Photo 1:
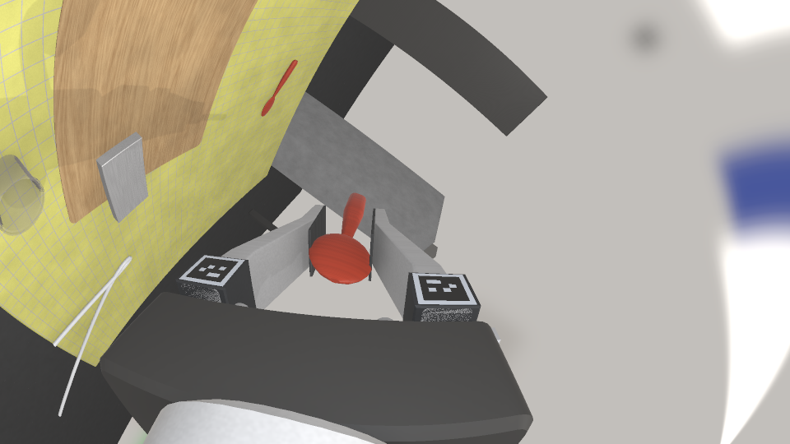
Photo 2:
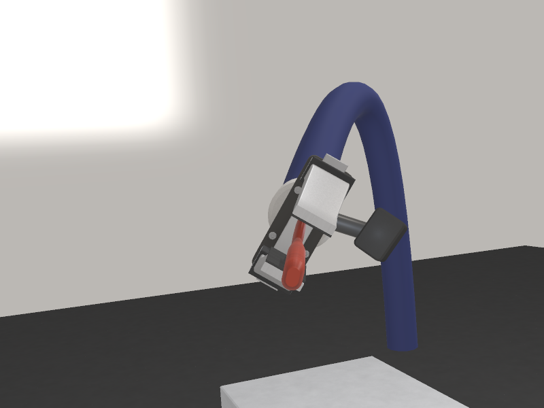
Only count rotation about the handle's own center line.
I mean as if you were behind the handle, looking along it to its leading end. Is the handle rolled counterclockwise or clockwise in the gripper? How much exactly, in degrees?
clockwise, 16°

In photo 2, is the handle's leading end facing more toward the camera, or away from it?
toward

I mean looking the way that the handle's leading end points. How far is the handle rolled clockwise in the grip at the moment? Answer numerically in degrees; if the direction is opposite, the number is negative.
16

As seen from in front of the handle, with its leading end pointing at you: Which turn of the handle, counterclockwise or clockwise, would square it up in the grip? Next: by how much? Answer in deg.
clockwise, 16°
